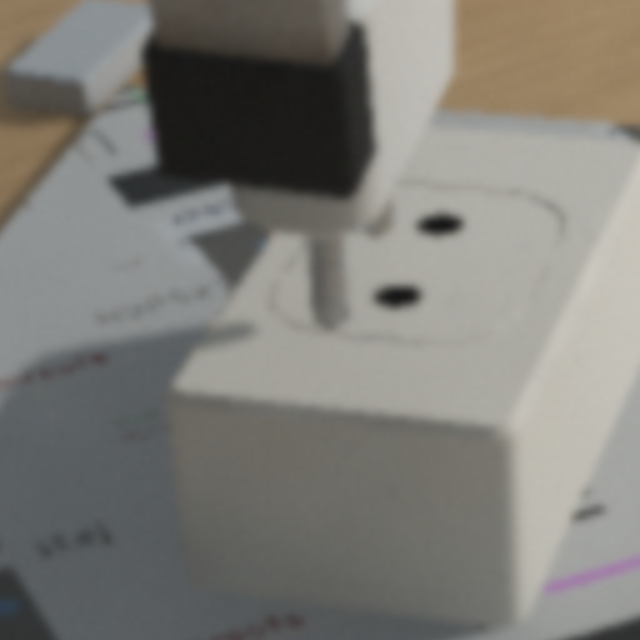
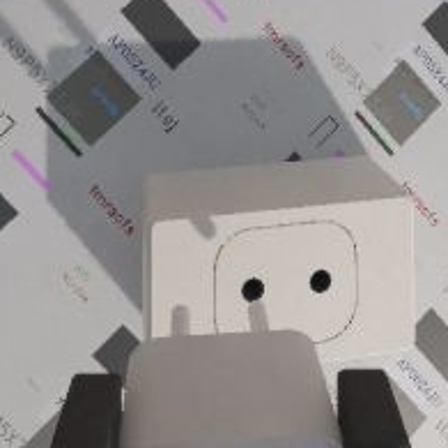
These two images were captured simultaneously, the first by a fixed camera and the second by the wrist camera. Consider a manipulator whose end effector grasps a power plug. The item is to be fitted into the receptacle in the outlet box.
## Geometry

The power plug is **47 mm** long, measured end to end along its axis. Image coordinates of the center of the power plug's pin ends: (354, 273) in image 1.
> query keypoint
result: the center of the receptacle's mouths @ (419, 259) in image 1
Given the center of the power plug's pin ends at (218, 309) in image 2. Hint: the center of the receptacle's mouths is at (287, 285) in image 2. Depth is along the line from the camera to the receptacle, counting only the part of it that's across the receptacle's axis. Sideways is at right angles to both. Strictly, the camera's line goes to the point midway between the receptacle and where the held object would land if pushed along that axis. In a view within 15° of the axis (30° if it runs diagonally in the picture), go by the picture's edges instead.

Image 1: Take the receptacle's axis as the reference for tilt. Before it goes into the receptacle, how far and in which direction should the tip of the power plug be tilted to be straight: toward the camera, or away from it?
7° toward the camera

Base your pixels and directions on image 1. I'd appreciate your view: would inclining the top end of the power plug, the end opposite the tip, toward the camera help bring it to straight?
No

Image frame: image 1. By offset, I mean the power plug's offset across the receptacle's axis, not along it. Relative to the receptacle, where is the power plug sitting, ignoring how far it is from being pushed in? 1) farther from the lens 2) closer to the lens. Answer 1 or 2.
2

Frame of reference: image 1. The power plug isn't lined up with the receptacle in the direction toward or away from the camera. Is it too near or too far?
Too near
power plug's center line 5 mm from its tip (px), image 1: (352, 239)
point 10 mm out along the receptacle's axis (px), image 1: (415, 188)
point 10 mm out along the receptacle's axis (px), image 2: (298, 309)
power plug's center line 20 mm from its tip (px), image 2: (223, 373)
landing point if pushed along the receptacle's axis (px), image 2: (213, 288)
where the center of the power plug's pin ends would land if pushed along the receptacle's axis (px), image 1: (358, 338)

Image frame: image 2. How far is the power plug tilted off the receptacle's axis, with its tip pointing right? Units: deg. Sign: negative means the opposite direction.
7
